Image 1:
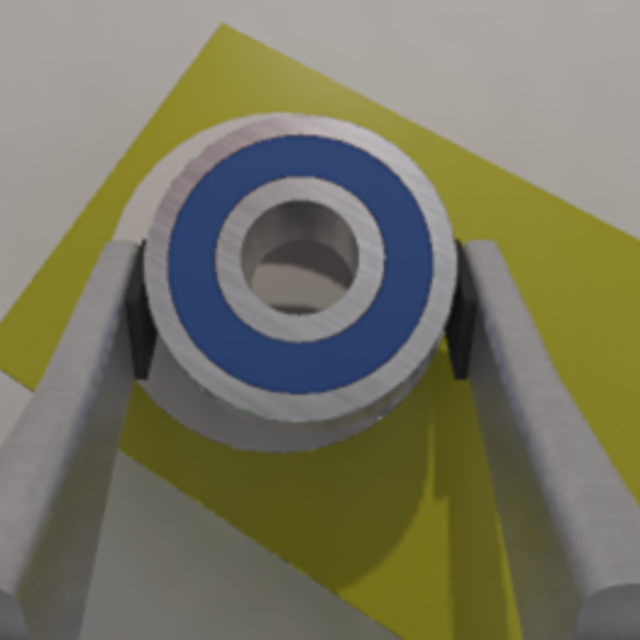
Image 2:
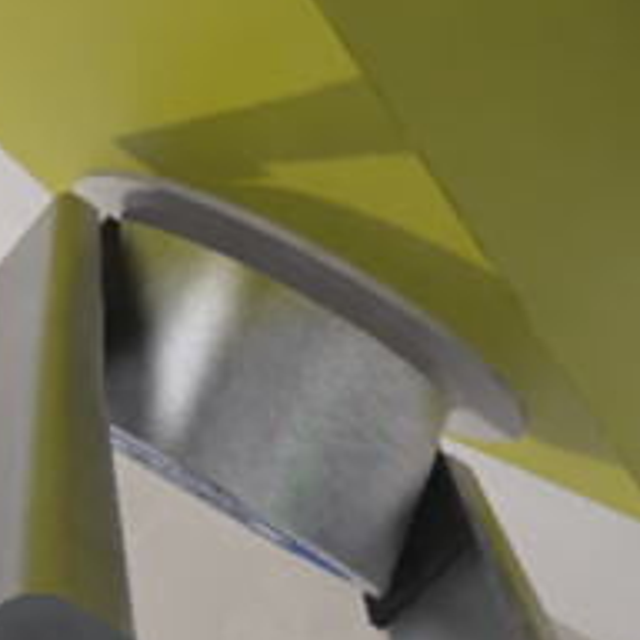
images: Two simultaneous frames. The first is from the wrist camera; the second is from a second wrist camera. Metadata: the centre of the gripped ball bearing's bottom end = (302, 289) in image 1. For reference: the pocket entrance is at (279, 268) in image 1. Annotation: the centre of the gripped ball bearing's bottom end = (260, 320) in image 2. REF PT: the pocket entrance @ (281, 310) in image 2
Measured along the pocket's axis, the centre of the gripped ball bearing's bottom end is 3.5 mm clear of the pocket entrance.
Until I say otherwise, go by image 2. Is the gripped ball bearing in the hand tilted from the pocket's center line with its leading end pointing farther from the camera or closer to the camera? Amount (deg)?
Closer, 1 degree

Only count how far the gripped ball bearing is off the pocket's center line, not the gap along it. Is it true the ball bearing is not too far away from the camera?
Yes
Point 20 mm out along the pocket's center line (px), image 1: (276, 233)
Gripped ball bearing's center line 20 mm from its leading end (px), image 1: (299, 256)
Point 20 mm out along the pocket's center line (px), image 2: (209, 462)
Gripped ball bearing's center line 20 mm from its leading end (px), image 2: (187, 483)
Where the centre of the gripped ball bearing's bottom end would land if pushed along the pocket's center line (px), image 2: (273, 294)
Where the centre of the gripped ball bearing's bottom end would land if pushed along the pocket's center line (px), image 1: (302, 294)
